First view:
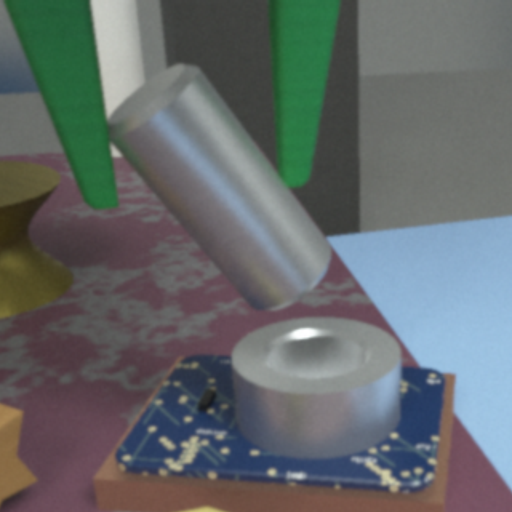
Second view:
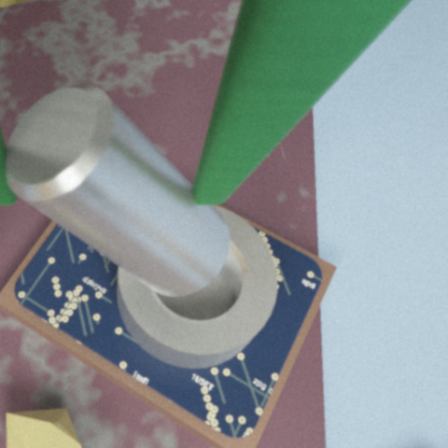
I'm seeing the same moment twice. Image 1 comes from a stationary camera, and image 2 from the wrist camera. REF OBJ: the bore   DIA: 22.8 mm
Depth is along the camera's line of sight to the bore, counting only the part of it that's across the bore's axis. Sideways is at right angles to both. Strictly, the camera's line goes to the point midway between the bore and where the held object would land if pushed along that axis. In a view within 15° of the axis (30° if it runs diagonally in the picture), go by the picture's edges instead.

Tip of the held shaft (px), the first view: (294, 280)
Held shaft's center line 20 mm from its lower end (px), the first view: (238, 210)
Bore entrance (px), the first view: (316, 352)
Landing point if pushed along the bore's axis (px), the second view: (176, 279)
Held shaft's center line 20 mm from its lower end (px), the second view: (139, 211)
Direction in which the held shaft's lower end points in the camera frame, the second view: [0.54, 0.47, 0.70]
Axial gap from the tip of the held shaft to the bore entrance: 19.4 mm
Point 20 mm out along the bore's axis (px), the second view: (210, 242)

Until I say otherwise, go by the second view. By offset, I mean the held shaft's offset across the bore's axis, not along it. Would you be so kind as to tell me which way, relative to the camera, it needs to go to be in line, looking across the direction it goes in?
Away from the camera
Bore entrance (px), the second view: (197, 273)

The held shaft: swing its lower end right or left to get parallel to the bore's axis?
Left

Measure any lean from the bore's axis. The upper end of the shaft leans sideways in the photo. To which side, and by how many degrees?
Left, 32°
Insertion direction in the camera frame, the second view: [0.00, 0.48, 0.87]
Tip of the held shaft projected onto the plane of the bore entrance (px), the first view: (297, 359)

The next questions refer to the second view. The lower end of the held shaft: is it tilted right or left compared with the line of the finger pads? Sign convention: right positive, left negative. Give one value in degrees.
+33
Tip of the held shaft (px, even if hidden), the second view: (185, 250)

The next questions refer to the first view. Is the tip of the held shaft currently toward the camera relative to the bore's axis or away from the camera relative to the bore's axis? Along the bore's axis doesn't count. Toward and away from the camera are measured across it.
Toward
